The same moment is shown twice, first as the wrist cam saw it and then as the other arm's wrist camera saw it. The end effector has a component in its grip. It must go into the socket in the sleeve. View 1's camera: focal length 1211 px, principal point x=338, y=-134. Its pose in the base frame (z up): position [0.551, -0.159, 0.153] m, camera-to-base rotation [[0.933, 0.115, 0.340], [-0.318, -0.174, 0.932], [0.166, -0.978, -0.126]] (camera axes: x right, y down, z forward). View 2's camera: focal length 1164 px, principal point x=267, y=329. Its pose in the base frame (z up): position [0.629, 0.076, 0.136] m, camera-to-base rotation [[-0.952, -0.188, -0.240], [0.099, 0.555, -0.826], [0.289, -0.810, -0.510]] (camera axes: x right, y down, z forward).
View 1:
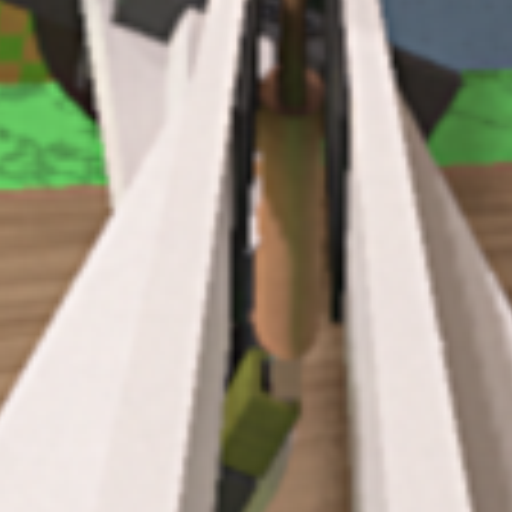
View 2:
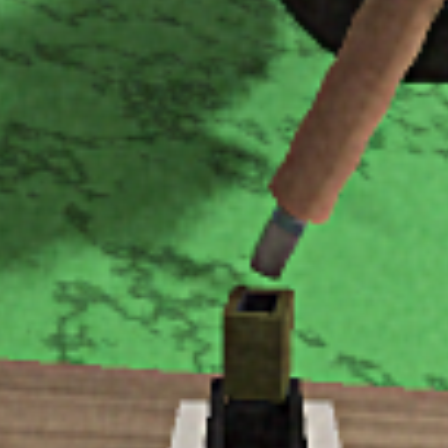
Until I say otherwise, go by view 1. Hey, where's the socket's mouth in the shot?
x=276, y=380
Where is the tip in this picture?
x=285, y=383
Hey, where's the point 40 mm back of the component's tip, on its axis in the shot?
x=292, y=70
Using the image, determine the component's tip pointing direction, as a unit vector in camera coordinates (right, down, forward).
[-0.03, 0.96, 0.29]
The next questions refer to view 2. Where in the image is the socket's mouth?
x=258, y=301
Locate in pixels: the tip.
x=263, y=267
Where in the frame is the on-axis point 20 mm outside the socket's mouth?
x=258, y=120
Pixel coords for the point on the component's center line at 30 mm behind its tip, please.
x=393, y=20
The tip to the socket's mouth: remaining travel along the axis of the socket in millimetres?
2.7 mm
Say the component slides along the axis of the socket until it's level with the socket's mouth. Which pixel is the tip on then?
x=263, y=289
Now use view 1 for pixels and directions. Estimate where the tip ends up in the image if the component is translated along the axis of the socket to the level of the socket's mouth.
x=275, y=401
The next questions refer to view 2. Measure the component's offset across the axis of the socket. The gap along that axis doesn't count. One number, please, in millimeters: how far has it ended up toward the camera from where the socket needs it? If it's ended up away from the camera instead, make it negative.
-3.8 mm
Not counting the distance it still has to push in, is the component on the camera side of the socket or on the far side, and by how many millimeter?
On the far side, 3.8 mm.
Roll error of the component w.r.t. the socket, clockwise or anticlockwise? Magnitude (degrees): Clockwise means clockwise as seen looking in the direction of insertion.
Unclear from this view: somewhere between 11 degrees clockwise and 23 degrees anticlockwise. I'd look again from closer, or from another side.
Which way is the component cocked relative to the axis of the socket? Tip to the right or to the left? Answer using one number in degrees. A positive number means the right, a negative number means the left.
-26
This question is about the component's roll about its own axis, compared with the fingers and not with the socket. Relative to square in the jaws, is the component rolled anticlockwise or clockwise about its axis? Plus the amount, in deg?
Hard to tell from this view: probably between 20 degrees clockwise and 14 degrees anticlockwise. I'd look again from closer, or from another side.
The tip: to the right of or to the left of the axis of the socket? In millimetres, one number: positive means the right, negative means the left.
+0.6
